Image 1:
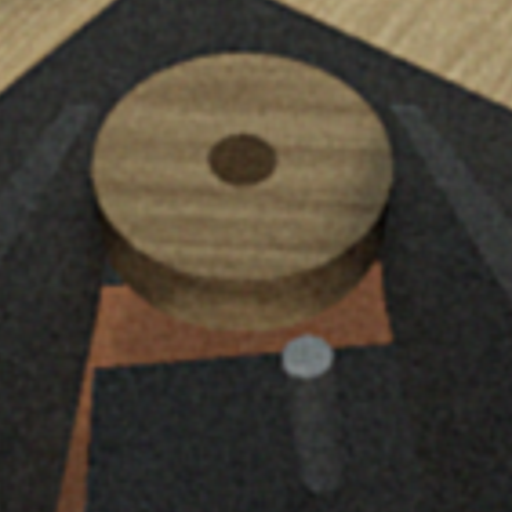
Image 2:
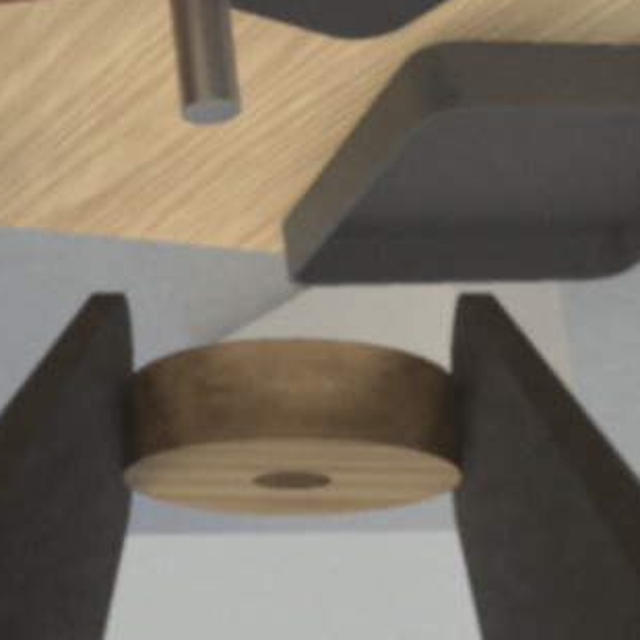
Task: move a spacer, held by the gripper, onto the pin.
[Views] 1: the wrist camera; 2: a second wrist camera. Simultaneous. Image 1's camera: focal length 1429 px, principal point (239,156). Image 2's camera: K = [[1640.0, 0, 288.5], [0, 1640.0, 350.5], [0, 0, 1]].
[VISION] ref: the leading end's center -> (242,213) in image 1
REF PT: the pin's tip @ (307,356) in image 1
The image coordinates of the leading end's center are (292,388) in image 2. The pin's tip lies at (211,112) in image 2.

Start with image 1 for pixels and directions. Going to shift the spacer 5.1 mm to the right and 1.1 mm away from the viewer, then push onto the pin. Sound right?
No. Tilt the spacer's rear end 6° to the left and 3° away from the viewer, pivoting on its leading end. Then make that move, and push it straight on.
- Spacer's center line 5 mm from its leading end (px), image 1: (242,185)
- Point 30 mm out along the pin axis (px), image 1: (286,205)
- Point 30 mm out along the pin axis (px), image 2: (241,388)
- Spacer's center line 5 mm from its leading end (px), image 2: (292,437)
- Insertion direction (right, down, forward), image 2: [-0.11, -0.96, 0.26]
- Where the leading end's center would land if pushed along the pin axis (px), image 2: (258,101)
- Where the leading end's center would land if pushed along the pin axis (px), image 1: (268,369)
